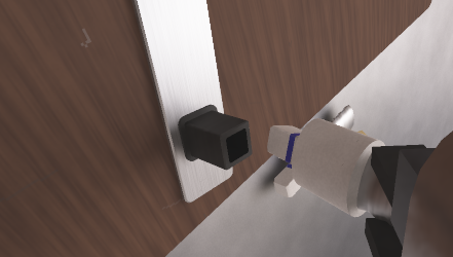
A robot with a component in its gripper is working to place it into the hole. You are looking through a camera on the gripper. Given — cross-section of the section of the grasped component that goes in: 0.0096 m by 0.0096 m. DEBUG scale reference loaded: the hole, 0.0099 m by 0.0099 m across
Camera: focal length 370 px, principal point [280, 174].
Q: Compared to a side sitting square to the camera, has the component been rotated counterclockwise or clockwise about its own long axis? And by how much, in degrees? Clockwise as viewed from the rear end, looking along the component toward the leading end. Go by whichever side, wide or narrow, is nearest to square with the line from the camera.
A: counterclockwise, 20 degrees
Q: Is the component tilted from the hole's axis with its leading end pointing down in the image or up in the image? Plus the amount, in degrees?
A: up, 6 degrees
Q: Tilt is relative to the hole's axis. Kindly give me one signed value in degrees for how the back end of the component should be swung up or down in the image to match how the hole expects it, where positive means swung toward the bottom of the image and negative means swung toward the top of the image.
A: -6°
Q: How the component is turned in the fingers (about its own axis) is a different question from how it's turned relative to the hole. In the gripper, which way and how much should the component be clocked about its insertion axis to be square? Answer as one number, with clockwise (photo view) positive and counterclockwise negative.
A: -16°
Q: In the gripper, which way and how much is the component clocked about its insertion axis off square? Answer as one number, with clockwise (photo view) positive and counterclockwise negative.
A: 16°
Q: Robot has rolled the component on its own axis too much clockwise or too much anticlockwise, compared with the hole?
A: clockwise
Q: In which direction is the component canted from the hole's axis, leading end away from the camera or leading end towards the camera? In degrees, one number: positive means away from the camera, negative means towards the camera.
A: 12
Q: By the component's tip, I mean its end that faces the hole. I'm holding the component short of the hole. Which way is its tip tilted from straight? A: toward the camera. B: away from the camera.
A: B
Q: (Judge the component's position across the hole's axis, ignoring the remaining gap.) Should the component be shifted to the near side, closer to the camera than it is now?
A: Yes
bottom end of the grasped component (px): [277, 137]
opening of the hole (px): [237, 145]
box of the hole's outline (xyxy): [225, 127, 248, 163]
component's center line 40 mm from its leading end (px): [364, 178]
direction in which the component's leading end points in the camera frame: [-0.62, -0.36, 0.70]
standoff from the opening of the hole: 9 mm
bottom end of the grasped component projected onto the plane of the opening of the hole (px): [258, 131]
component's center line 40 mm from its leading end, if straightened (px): [382, 169]
